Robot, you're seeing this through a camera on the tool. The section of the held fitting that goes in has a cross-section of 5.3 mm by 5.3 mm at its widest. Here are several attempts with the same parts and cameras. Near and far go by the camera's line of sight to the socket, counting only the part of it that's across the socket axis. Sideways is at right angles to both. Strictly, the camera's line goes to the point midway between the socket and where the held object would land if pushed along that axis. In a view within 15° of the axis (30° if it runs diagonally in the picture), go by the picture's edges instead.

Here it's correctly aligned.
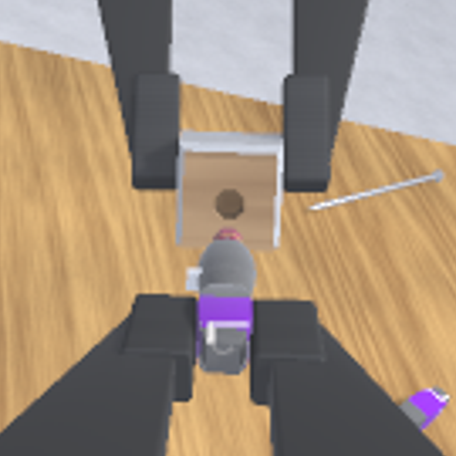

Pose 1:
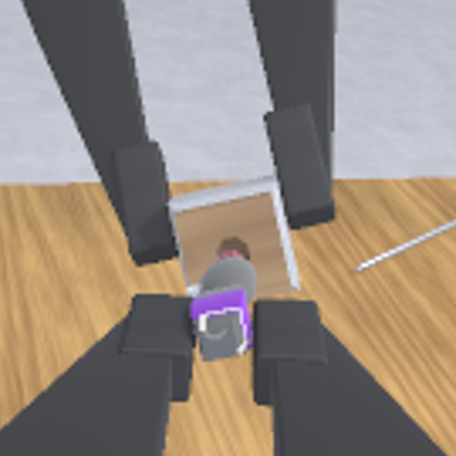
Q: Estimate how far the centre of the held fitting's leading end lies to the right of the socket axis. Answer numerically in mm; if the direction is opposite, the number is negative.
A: 0
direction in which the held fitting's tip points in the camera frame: [0.05, -0.22, 0.97]
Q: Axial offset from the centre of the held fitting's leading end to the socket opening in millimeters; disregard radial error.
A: Unclear when looking along the axis: roughly 0 to 15 mm. A look from the side would help.

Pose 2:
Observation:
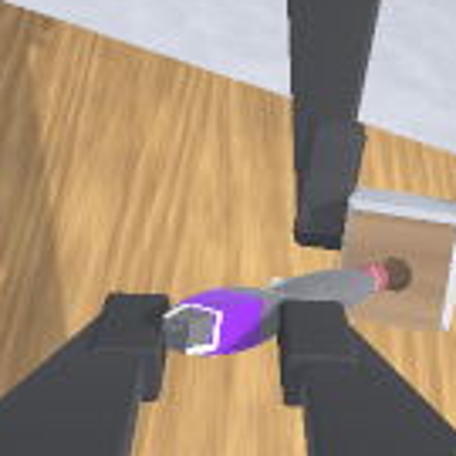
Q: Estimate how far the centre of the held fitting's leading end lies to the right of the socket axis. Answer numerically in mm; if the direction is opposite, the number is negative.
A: -3
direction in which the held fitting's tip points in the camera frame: [0.57, -0.15, 0.81]
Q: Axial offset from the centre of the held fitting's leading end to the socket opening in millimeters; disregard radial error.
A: Unclear when looking along the axis: roughly 0 to 8 mm. A look from the side would help.

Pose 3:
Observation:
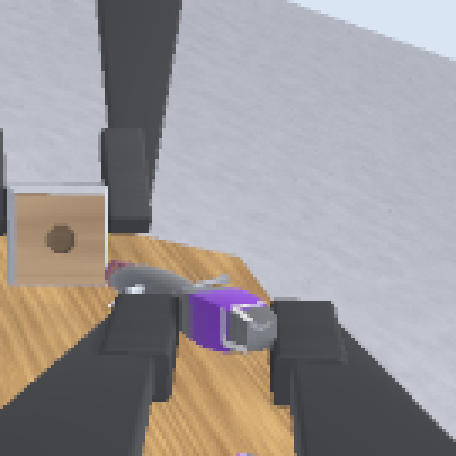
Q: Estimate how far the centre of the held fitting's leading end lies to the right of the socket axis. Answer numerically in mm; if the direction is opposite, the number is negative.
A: 8
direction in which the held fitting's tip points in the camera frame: [-0.39, -0.17, 0.91]
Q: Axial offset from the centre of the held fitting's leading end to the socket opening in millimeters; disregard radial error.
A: Unclear when looking along the axis: roughly 21 to 49 mm. A look from the side would help.

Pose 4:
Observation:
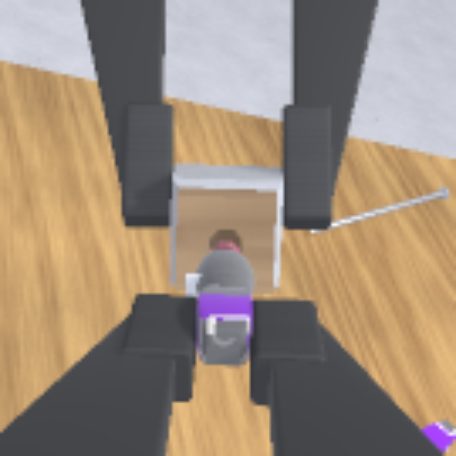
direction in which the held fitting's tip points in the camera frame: [0.02, -0.26, 0.97]
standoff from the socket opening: 12 mm

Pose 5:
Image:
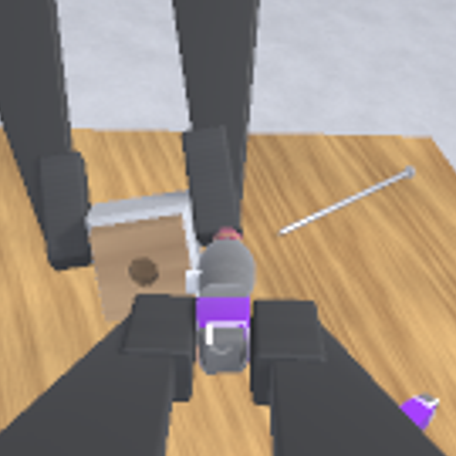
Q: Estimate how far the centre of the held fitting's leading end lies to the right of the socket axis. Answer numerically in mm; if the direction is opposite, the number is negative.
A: 15
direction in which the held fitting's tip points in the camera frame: [0.03, -0.32, 0.95]
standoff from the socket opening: 26 mm

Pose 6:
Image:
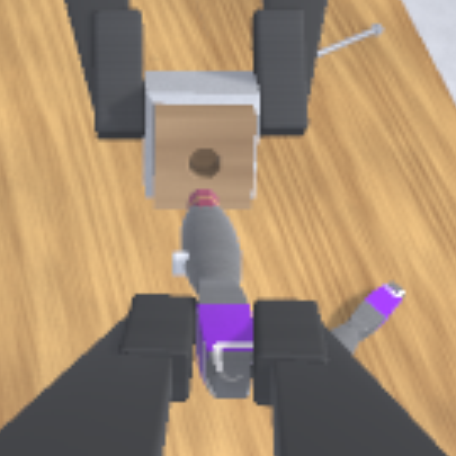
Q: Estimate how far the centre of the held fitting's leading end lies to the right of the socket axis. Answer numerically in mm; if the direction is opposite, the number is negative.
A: -1
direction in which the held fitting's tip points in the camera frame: [-0.06, -0.50, 0.87]
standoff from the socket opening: 17 mm

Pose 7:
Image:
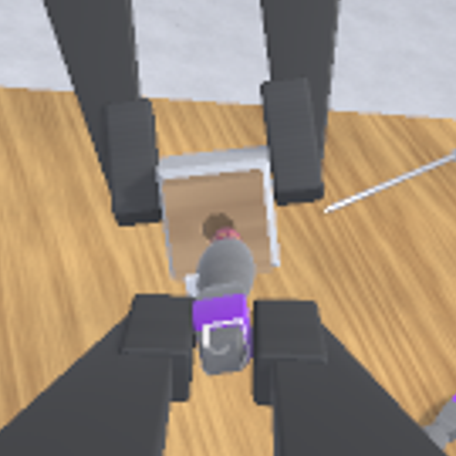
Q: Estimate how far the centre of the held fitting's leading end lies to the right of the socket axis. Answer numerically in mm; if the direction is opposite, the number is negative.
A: 2
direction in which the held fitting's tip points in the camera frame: [0.03, -0.32, 0.95]
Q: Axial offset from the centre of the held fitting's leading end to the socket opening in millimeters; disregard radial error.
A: Unclear when looking along the axis: roughly 0 to 15 mm. A look from the side would help.
